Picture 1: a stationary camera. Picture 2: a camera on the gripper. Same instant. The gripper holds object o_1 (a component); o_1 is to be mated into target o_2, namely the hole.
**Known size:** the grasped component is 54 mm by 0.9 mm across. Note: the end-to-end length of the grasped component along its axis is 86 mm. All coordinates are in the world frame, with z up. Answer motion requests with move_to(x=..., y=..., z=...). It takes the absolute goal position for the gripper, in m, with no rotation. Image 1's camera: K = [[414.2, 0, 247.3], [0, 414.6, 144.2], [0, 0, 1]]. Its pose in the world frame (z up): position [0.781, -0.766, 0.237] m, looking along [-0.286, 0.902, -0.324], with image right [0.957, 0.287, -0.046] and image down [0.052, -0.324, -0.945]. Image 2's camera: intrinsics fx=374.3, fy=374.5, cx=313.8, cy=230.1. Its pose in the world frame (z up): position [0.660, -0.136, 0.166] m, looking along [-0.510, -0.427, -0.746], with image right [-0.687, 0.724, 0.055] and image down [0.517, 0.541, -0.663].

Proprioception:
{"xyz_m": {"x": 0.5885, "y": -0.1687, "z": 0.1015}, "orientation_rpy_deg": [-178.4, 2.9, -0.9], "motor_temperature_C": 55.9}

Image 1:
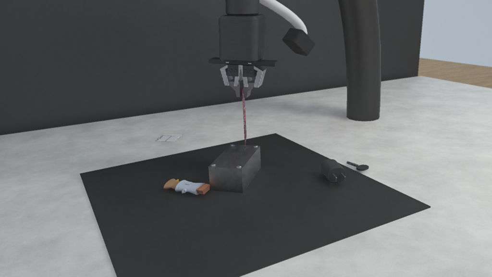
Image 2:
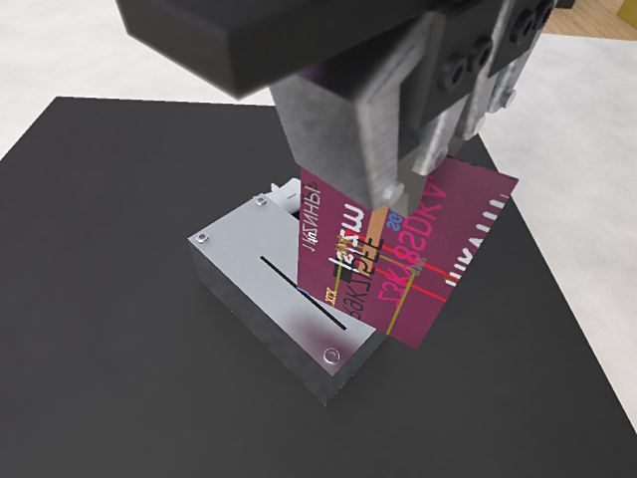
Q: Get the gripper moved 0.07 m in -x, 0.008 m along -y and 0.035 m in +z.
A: move_to(x=0.5185, y=-0.1767, z=0.1365)
